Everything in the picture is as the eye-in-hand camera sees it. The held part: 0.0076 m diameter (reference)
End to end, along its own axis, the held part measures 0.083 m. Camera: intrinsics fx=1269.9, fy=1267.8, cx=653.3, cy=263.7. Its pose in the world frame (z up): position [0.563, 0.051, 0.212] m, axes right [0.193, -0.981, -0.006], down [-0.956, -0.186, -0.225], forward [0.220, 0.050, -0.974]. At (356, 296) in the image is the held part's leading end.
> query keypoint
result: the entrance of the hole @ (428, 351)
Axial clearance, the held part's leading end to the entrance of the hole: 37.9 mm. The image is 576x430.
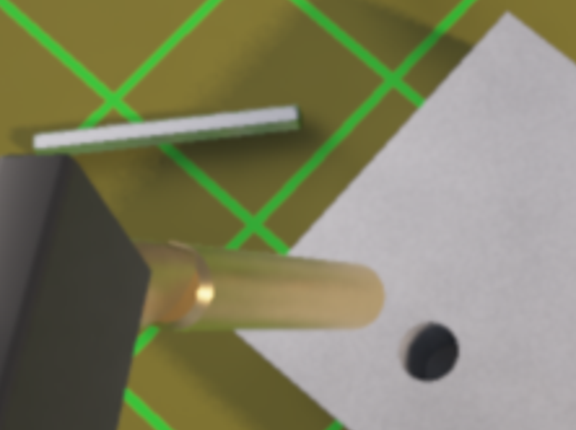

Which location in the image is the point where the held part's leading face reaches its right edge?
(381, 296)
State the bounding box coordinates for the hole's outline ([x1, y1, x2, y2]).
[398, 321, 459, 381]
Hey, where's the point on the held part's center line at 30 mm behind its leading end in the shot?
(214, 288)
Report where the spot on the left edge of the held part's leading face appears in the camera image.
(331, 296)
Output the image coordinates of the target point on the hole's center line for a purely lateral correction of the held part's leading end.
(369, 299)
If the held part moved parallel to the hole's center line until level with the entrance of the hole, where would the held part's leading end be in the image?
(418, 349)
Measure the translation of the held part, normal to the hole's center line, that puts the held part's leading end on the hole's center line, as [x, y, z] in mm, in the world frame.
[0.0, -1.5, 0.0]
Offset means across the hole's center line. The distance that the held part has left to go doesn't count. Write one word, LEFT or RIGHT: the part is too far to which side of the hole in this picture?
LEFT
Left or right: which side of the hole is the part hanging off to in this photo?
left
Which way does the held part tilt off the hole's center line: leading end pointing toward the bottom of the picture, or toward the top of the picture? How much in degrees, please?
up, 10°
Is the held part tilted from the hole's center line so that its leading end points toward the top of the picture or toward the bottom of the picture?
up
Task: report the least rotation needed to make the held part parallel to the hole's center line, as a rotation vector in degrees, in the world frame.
[9, 12, 0]
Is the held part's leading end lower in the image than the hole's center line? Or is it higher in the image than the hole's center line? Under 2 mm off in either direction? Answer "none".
none
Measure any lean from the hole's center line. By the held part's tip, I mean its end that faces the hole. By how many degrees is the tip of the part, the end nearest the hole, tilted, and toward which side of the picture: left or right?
11° to the right
